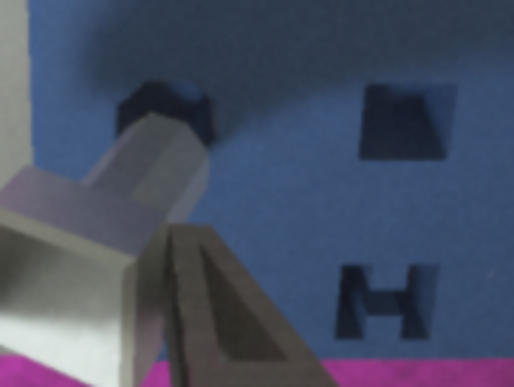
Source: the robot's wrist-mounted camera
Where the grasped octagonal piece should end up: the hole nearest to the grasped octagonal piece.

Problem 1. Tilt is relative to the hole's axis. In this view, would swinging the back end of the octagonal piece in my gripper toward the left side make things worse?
Yes
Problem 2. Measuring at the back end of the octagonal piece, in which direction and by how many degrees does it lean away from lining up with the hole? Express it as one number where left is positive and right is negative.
+27°
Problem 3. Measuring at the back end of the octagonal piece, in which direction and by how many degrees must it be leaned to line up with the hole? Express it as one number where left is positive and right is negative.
-27°
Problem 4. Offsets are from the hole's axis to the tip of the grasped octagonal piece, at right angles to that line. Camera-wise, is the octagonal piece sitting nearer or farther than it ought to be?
farther
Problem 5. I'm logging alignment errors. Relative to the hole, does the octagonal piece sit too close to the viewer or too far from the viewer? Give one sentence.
It sits too far from the viewer.
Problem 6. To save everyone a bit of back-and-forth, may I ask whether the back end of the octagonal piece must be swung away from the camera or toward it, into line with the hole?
Away
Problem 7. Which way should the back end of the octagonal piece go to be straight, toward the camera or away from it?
Away from the camera, by 8°.
